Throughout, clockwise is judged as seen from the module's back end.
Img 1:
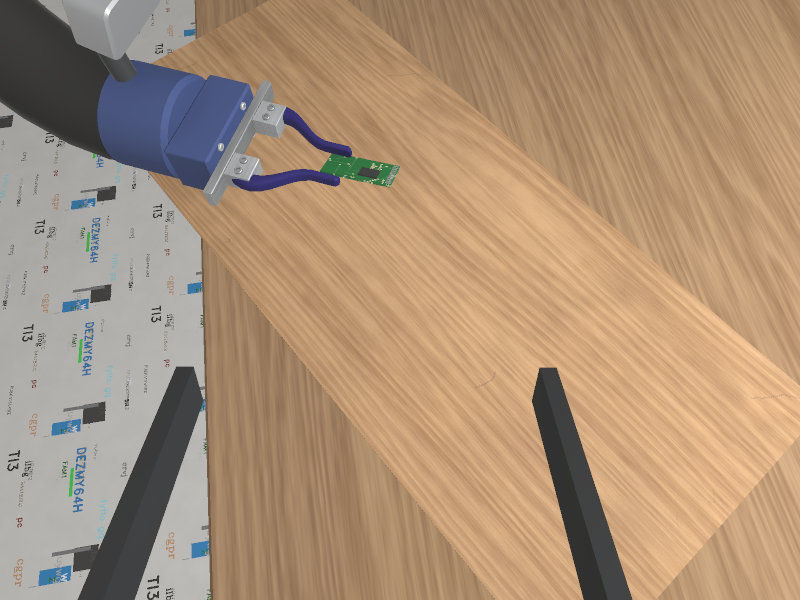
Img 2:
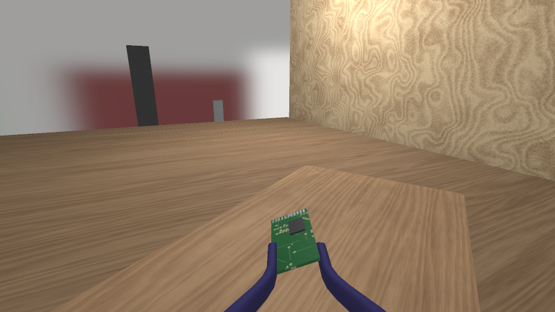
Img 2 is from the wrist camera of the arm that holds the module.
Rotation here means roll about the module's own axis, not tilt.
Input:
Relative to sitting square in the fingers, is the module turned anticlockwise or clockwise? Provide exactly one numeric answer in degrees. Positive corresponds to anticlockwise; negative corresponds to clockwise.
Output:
20.7
